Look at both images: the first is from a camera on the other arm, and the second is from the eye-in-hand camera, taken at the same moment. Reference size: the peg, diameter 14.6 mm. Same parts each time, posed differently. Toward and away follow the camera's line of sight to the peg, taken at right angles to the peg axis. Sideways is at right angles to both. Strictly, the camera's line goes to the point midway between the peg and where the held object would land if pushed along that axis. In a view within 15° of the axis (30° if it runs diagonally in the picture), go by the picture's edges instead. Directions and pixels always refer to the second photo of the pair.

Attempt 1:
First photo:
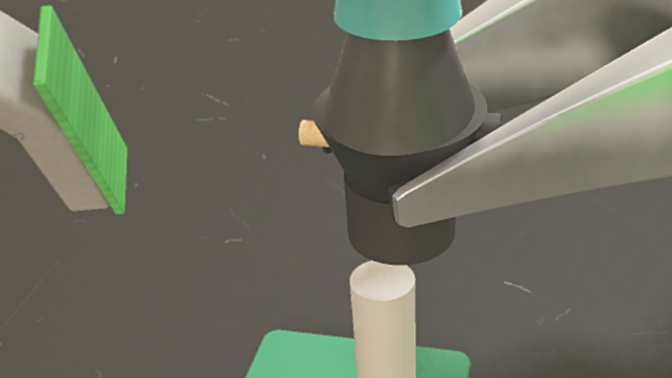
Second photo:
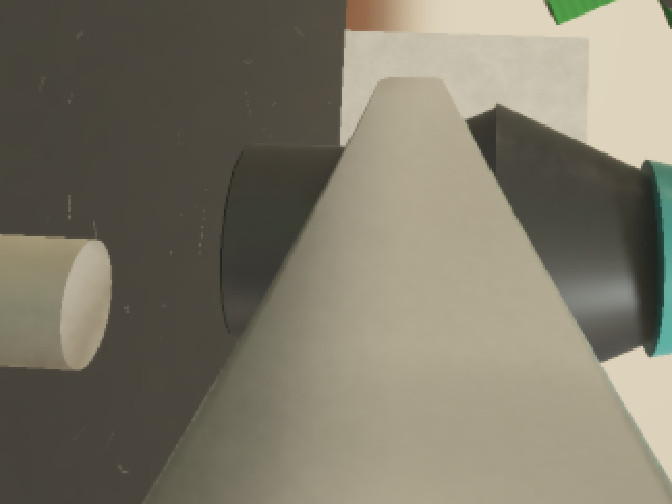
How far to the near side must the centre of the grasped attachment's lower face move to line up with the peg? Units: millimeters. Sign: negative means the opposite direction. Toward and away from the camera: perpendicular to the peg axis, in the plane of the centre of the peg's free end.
-6.1

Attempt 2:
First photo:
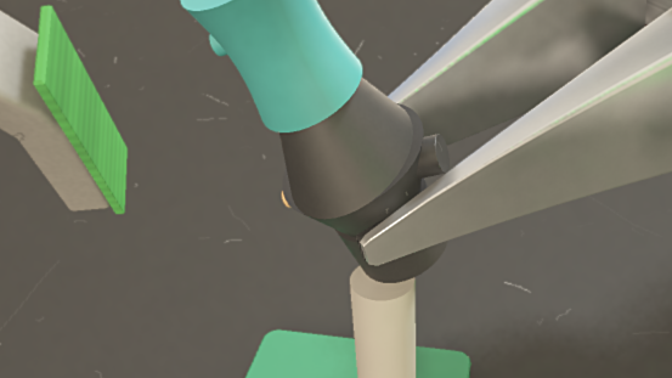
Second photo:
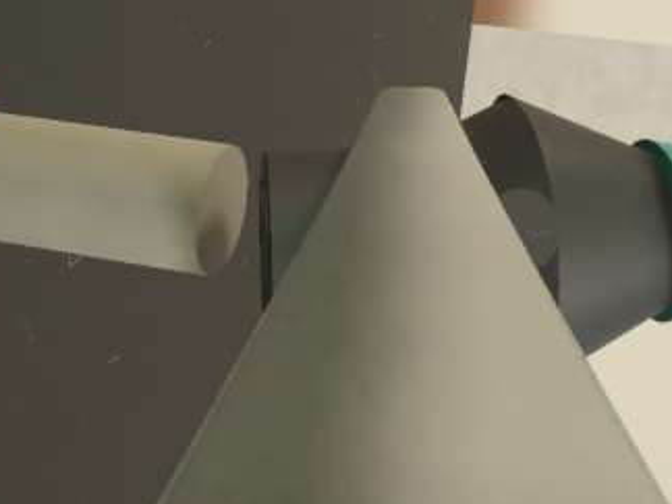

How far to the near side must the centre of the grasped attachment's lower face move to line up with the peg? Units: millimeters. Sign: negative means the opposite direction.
-4.6

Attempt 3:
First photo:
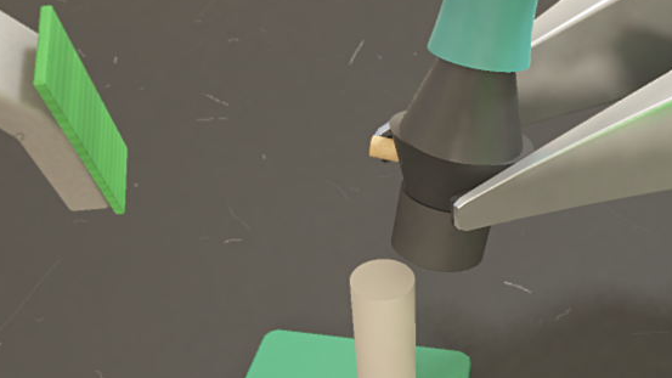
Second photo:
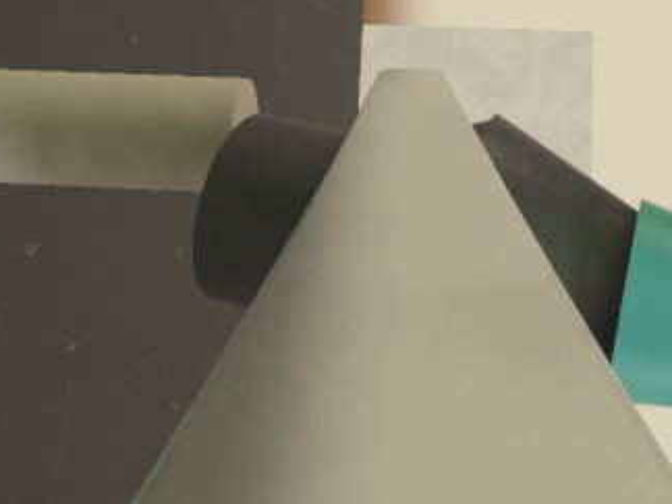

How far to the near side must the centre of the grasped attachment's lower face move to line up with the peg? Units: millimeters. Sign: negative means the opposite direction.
-11.9

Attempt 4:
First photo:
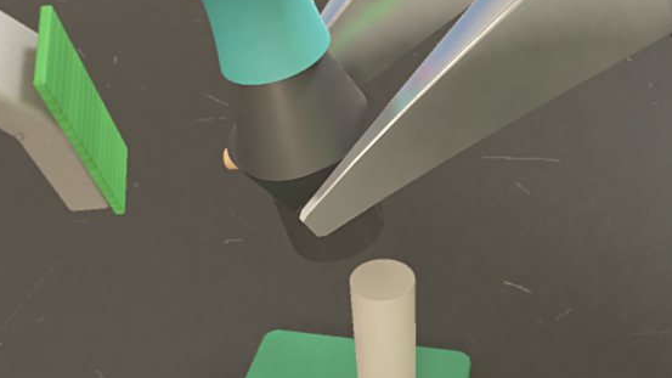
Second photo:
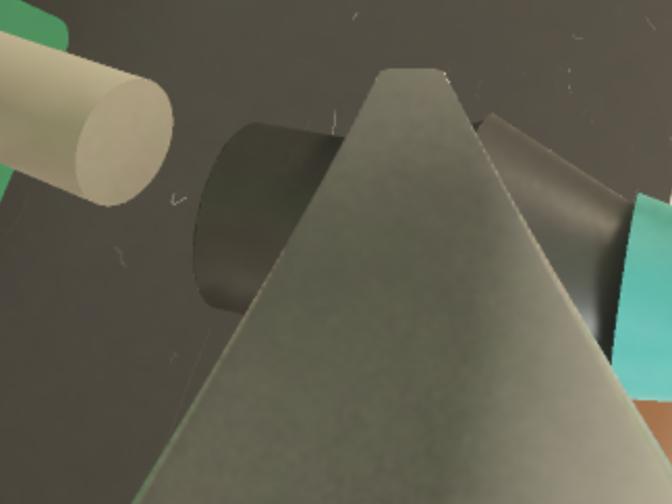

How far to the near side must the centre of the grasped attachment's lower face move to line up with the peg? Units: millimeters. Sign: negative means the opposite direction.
+10.5
